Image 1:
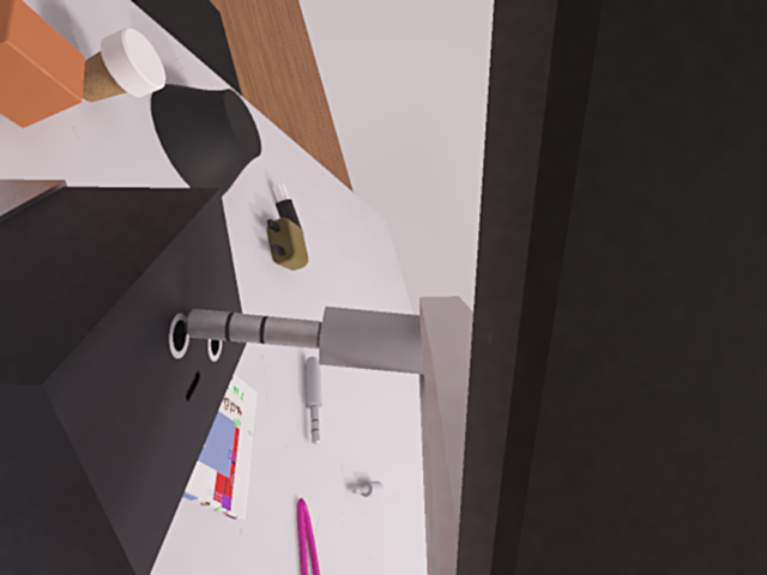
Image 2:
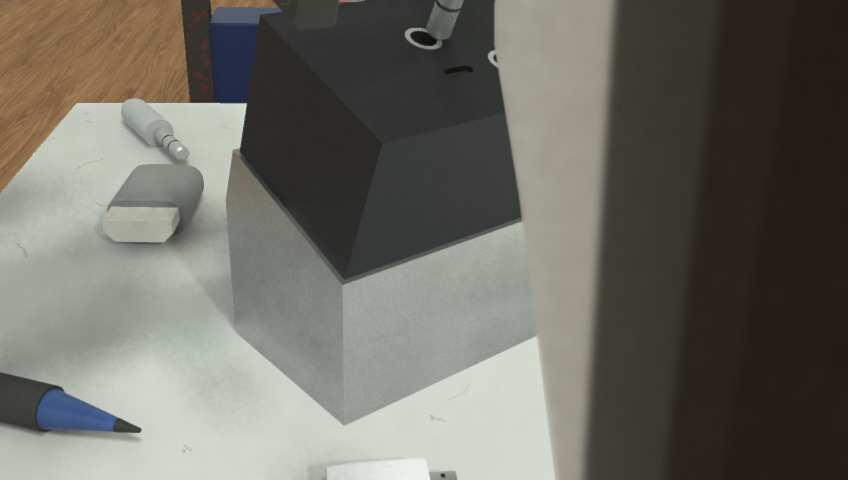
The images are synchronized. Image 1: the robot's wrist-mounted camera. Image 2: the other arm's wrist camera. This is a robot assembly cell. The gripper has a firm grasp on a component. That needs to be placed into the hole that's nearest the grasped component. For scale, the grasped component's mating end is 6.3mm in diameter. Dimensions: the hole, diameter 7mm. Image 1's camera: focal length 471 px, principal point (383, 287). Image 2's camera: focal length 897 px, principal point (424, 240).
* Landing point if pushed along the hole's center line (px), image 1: (187, 322)

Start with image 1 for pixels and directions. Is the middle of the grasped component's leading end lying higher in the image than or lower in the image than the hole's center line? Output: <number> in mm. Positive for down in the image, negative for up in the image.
-2.9

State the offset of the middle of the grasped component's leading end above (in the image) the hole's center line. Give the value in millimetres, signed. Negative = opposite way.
2.9

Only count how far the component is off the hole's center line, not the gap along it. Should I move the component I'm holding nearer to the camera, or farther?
I should move it nearer.

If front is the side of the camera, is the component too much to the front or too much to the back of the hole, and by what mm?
Too much to the back, 3.5 mm.
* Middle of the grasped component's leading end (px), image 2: (437, 34)

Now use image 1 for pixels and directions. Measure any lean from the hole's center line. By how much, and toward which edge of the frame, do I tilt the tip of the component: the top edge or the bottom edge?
4.6° toward the bottom edge

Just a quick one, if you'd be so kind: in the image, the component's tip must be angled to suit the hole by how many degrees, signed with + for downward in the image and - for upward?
+4.6°
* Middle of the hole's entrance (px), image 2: (423, 38)
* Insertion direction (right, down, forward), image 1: [-1.00, -0.01, 0.01]
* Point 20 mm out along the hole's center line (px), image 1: (272, 337)

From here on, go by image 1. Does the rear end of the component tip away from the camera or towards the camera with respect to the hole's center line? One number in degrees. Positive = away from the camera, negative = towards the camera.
2.1

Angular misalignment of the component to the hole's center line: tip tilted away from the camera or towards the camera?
Towards
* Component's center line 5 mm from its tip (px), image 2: (443, 18)
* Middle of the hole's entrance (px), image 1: (179, 335)
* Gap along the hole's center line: 0.3 mm
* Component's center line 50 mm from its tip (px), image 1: (411, 343)
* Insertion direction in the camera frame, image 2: [-0.25, 0.71, 0.65]
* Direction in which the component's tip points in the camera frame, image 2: [-0.29, 0.65, 0.70]
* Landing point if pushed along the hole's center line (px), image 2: (436, 35)
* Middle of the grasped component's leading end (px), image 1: (188, 322)

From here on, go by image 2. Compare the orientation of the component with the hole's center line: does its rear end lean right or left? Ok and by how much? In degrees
Right, 2.8°

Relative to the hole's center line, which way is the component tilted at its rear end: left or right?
Right
